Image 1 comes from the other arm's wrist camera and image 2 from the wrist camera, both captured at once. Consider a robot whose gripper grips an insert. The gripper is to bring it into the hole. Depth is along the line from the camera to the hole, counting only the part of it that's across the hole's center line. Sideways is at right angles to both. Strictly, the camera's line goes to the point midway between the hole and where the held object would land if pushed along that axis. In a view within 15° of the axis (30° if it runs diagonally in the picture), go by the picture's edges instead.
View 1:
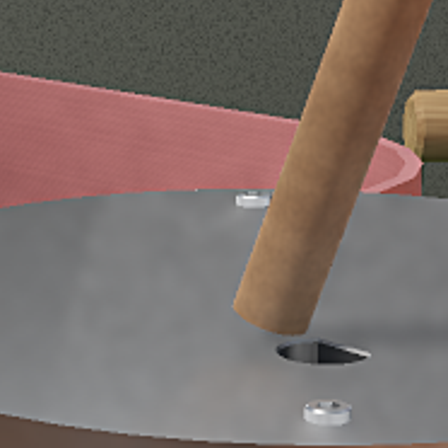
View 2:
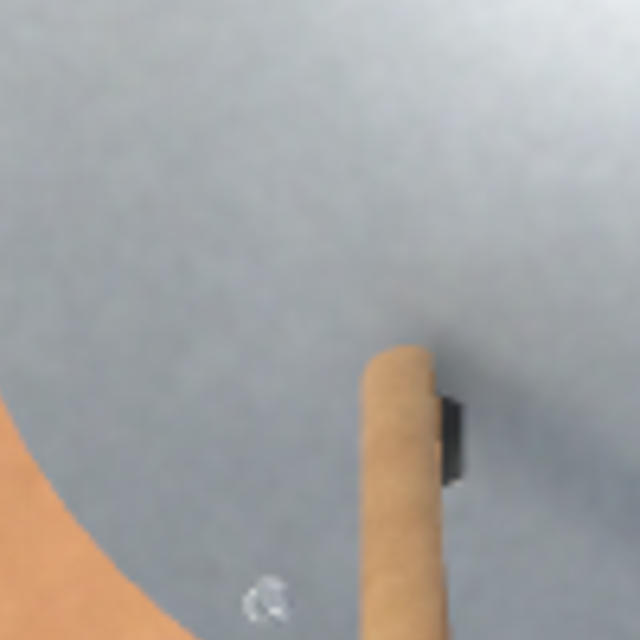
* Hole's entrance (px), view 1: (323, 351)
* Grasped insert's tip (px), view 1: (270, 317)
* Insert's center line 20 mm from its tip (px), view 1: (340, 127)
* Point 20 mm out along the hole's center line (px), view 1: (330, 143)
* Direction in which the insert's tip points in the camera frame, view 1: [-0.29, 0.85, 0.43]
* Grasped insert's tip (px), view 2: (408, 383)
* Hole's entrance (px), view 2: (430, 442)
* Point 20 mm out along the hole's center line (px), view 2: (393, 537)
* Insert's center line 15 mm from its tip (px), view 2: (412, 497)
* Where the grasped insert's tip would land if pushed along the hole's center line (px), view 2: (412, 374)
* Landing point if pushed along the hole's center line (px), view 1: (269, 339)
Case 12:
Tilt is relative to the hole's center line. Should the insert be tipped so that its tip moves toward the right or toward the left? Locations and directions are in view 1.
Its tip should move toward the right.
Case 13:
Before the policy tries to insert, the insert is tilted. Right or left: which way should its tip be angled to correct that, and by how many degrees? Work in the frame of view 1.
Right, 18 degrees
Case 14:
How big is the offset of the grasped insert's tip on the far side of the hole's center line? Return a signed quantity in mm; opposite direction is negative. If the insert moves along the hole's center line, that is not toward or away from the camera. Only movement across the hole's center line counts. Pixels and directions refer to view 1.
+3.5
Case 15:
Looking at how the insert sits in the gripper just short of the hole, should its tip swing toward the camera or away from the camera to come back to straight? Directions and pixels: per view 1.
Its tip should swing 6° toward the camera.
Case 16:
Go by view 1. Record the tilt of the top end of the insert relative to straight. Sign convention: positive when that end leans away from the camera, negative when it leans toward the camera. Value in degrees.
-6°
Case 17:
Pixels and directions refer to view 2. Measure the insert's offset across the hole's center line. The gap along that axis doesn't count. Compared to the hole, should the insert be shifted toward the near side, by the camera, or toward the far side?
Toward the far side, 5.2 mm.
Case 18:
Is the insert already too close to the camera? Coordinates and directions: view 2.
Yes
